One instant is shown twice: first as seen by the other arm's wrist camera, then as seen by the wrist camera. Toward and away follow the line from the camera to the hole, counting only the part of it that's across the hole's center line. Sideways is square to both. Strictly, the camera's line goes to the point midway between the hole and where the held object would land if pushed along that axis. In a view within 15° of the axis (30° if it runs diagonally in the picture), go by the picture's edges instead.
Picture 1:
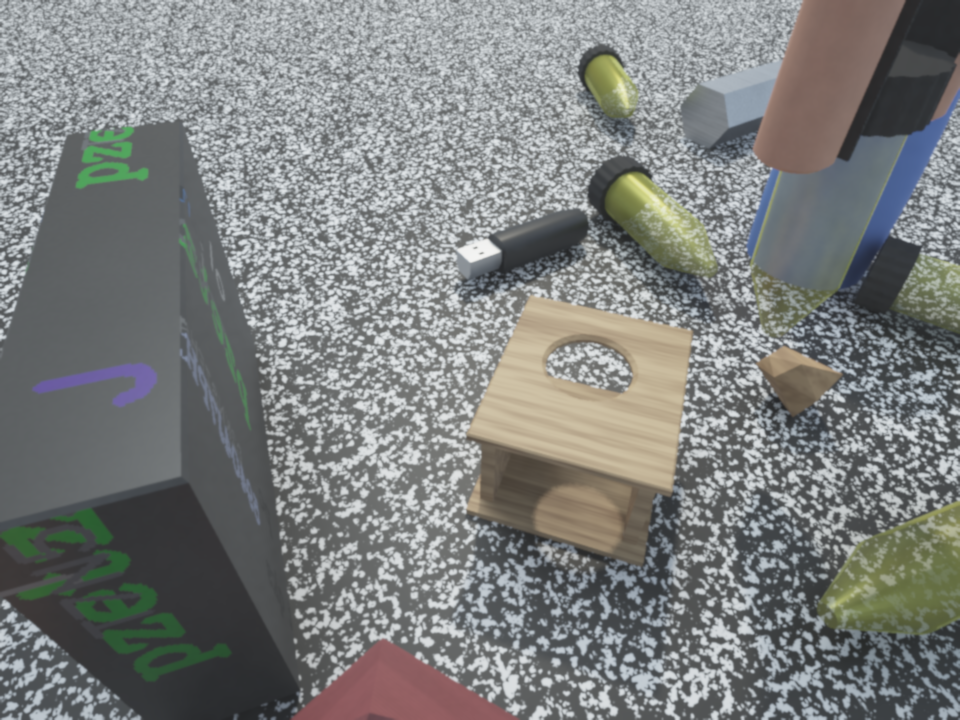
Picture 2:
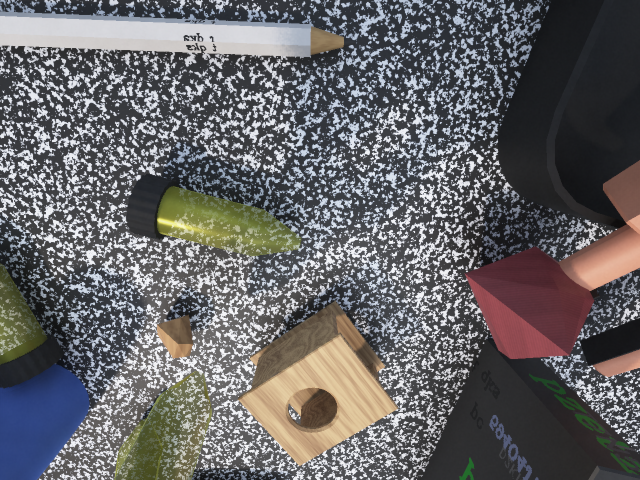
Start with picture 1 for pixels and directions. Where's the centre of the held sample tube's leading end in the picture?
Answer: [772, 331]
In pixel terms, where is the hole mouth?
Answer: [589, 365]
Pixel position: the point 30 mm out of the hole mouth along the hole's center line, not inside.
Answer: [613, 244]
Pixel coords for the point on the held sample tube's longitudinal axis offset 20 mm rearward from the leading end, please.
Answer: [801, 254]
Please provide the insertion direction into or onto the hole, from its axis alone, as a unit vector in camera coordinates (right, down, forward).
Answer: [-0.02, 0.72, 0.69]
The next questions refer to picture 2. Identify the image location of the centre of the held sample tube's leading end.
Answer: [197, 376]
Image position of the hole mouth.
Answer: [312, 410]
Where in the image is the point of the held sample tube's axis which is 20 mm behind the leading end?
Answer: [178, 421]
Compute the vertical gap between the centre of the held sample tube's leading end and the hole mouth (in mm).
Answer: 1.2
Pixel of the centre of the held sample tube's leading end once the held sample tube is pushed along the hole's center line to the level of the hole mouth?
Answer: [198, 373]
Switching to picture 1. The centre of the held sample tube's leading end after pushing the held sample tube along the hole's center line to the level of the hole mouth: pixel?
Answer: [770, 335]
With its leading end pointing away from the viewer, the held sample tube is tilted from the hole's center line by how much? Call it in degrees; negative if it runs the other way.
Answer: -0.1
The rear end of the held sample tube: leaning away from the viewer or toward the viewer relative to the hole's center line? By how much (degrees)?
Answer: 0.1 deg away
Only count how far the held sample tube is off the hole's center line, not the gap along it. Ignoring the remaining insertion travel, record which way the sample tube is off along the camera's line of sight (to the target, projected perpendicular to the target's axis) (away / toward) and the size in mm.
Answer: Away, 27.4 mm
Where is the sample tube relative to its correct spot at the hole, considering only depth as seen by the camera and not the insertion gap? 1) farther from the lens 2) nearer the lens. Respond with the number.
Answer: 1
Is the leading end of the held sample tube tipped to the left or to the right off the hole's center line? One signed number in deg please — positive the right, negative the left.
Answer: 2.9
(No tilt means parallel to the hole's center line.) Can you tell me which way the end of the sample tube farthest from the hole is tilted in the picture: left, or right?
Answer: Left
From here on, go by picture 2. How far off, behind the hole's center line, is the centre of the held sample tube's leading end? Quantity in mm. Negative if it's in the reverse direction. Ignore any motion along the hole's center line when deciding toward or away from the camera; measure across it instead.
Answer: -6.5
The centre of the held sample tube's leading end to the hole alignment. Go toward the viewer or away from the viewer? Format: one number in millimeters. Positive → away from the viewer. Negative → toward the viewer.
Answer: 6.5
